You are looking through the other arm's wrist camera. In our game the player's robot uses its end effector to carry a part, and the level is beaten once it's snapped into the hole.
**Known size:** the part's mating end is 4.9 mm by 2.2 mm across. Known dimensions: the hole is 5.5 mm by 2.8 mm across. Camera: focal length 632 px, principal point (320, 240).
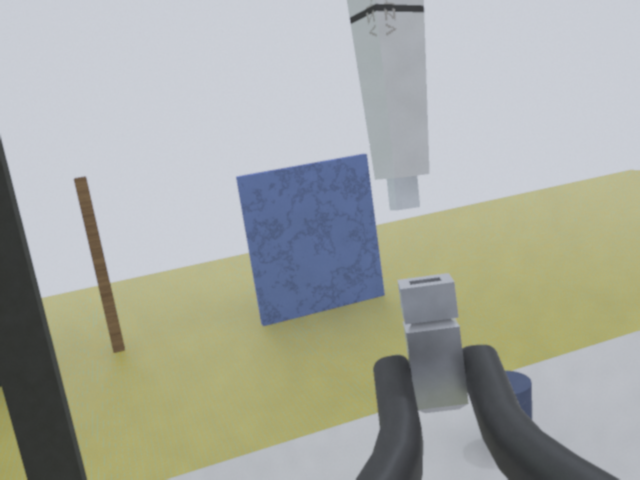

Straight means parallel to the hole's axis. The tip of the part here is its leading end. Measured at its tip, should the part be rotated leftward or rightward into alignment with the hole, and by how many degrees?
Rightward, 2°
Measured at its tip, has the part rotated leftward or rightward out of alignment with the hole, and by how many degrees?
Leftward, 2°
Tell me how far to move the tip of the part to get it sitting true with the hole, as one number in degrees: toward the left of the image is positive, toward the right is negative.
-2°
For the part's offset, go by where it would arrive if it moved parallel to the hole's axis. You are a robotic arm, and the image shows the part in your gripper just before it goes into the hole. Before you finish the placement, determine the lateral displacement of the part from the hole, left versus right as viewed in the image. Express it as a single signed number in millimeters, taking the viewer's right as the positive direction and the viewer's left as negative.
-1.9 mm
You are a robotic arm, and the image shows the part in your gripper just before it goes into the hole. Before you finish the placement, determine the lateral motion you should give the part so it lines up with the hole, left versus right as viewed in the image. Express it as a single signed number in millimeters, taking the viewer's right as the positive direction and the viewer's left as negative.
+1.9 mm
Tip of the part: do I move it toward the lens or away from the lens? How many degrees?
Away from the lens, 4°
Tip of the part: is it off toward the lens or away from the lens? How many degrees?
Toward the lens, 4°
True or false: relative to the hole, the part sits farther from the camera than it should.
False
